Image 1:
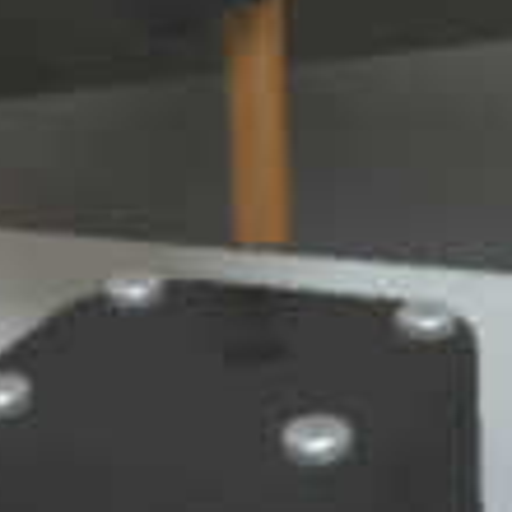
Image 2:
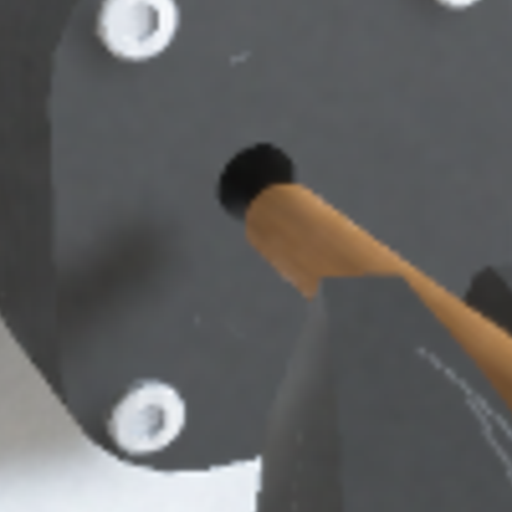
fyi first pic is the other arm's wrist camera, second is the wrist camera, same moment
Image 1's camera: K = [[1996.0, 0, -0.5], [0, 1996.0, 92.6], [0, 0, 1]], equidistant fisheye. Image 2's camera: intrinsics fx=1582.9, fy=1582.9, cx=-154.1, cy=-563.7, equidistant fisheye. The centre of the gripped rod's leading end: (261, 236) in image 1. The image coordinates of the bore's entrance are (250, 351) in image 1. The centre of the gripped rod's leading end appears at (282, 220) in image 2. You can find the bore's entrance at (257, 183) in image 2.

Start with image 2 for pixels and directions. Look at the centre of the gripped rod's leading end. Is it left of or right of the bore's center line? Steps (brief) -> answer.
Leading end at (282, 220), bore at (257, 183)
Gap along the axis ≈ 9.2 mm
Pushed straight in, it lands at (223, 180)
Its miss has a component of 34.4 px left
Scale that way ≈ 14.49 px/mm
Offset = 34.4 / 14.49 = 2.4 mm
Answer: left
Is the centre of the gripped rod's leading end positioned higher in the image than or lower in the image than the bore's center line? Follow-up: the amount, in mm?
0.5 mm higher
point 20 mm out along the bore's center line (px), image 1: (230, 117)
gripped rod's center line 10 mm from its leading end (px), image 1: (256, 115)
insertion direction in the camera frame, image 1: [0.12, 0.96, 0.26]
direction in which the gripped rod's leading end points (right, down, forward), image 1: [0.07, 0.98, 0.20]
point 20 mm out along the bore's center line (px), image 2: (404, 277)
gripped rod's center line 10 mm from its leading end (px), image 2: (345, 272)
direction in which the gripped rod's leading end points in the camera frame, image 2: [-0.08, 0.18, 0.98]
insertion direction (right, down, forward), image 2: [-0.16, 0.18, 0.97]
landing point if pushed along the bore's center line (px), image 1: (269, 341)
